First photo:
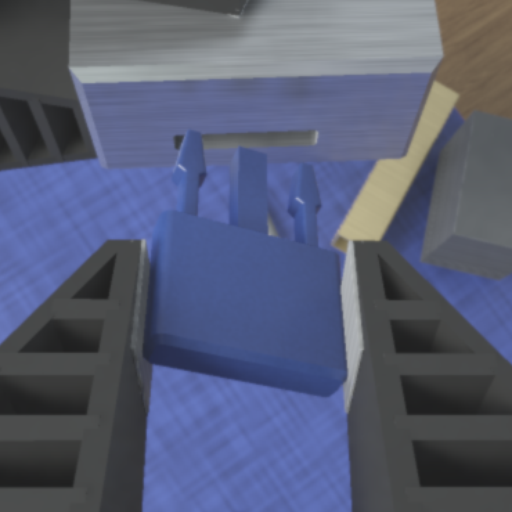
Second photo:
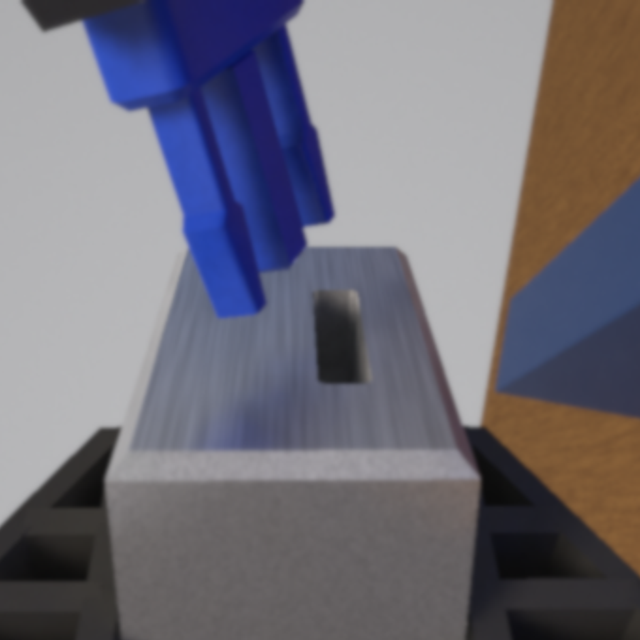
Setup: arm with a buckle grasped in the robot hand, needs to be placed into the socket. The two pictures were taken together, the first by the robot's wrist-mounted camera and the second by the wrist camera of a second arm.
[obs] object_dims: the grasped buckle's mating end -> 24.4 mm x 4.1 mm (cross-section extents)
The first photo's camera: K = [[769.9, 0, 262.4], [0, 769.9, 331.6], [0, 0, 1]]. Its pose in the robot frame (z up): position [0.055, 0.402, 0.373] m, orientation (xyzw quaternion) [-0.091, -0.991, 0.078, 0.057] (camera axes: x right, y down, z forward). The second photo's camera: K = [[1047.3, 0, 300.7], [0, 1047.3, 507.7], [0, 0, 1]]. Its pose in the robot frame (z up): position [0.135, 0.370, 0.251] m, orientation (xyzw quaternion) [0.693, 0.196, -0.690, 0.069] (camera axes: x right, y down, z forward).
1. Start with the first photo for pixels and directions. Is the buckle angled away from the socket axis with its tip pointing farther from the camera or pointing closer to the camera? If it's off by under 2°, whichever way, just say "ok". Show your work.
If it were straight, the buckle would be seen about 58° from end-on
It's seen about 43° from end-on
Its rear end leans 58 - 43 = 15° closer to the camera, so its tip points farther from the camera
So: Farther

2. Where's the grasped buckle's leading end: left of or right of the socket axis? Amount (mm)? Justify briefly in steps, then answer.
Tip at (248, 156), socket at (245, 140)
Gap along the axis ≈ 6.8 mm
Pushed straight in, it lands at (246, 121)
Its miss has a component of 1.5 px right
Scale that way ≈ 5.86 px/mm
Offset = 1.5 / 5.86 = 0.3 mm
So: 0.3 mm right

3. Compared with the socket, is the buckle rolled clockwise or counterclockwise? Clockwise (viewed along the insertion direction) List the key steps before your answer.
Across its tip, its midline runs from (184, 138) to (309, 174)
Matched to the socket, that would run from (181, 156) to (314, 157)
So it's rolled about 21° clockwise
So: Clockwise

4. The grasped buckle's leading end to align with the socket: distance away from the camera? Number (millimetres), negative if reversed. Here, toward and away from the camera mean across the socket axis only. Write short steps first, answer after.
The first photo: tip at (248, 156), socket at (245, 140)
The second photo: tip at (280, 262), socket at (339, 331)
Let g be the gap along the axis, d the offset away from the first photo's camera, and s the offset to the right in the first photo
s ≈ 0.2 mm
In the first photo it looks 2.6 mm out along the axis: 0.84 g + 0.55 d = 2.6
In the second photo it looks -5.6 mm across the axis (right is positive): 1.0 d - 0.09 s = -5.6
Solving: g = 6.8 mm, d = -5.6 mm
So: 5.6

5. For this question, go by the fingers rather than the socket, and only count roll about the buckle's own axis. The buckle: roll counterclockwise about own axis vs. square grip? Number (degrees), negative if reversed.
-21
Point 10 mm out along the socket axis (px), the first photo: (248, 191)
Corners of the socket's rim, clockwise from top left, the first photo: (172, 134), (318, 130), (316, 145), (174, 150)
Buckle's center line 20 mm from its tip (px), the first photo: (248, 249)
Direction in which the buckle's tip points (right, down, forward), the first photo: [-0.01, -0.83, 0.56]
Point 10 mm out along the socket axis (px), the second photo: (341, 227)
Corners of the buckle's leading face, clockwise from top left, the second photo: (299, 219), (336, 214), (258, 314), (215, 319)
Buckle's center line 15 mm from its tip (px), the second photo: (232, 98)
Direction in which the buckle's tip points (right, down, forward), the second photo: [0.26, 0.81, 0.53]
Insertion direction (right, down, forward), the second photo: [0.00, 0.86, 0.50]
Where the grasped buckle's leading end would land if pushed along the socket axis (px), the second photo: (281, 331)
